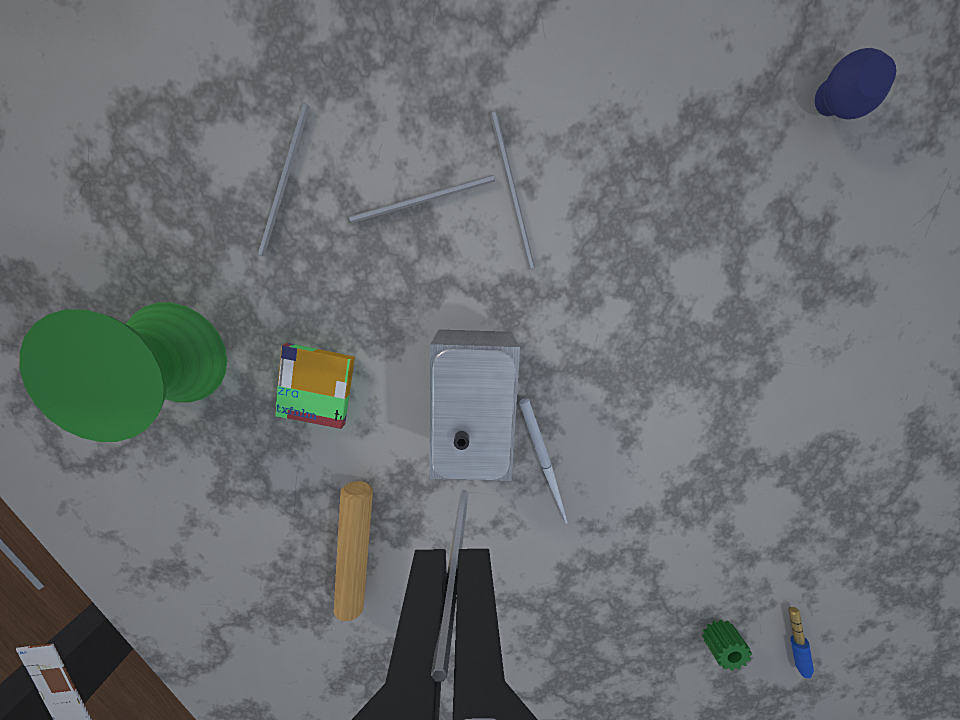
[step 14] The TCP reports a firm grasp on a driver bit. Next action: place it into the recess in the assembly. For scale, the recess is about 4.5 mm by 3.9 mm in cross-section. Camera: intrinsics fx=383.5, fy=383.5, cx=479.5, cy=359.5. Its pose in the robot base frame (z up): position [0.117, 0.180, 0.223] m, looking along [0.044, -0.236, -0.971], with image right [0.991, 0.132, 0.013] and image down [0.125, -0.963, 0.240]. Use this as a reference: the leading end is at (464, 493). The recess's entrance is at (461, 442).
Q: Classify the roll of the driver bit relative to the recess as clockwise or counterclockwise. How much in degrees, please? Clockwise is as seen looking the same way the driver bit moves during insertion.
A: Hard to tell from this view: somewhere between 9 degrees clockwise and 25 degrees counterclockwise. A closer look or another angle would help.

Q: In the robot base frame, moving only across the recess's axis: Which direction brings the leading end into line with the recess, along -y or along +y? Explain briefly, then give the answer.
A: Move right ≈ -2.7 mm, along [1.00, 0.07, 0.00]
Move to the far side ≈ -10.5 mm, along [0.07, -1.00, 0.00]
y: -2.7 × 0.07 + -10.5 × -1.0 = 10.3 mm
Final answer: +y

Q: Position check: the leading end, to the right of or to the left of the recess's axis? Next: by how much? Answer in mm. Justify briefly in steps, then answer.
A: Leading end at (464, 493), recess at (461, 442)
Gap along the axis ≈ 25.8 mm
Pushed straight in, it lands at (465, 462)
Its miss has a component of 5.6 px right
Scale that way ≈ 2.05 px/mm
Offset = 5.6 / 2.05 = 2.7 mm
Final answer: 2.7 mm right

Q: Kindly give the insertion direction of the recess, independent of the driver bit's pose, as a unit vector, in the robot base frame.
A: [0.00, 0.00, -1.00]

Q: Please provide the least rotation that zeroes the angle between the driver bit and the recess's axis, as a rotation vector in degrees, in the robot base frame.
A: [5, 3, 0]

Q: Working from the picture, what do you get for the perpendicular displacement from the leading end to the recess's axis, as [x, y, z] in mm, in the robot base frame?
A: [-3.4, 10.3, 0.0]

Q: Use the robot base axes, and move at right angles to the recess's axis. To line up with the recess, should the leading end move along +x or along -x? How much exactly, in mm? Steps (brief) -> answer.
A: Move right ≈ -2.7 mm, along [1.00, 0.07, 0.00]
Move to the far side ≈ -10.5 mm, along [0.07, -1.00, 0.00]
x: -2.7 × 1.0 + -10.5 × 0.07 = -3.4 mm
Final answer: 3.4 mm -x

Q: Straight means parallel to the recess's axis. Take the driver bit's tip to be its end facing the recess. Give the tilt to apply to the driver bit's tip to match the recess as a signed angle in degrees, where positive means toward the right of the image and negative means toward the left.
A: -3°

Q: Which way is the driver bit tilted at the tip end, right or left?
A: Right

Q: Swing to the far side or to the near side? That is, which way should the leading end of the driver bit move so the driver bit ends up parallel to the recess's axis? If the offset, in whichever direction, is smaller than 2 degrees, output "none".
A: Near side

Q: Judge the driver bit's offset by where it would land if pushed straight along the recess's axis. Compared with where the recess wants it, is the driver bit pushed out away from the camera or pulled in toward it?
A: Pushed out

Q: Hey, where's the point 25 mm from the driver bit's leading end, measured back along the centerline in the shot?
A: (459, 527)

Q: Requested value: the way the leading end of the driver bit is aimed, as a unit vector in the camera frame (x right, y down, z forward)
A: [0.03, -0.15, 0.99]

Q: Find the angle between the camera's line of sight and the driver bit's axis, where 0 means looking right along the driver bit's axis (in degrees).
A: 28

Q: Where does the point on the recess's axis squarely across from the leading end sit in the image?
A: (459, 470)
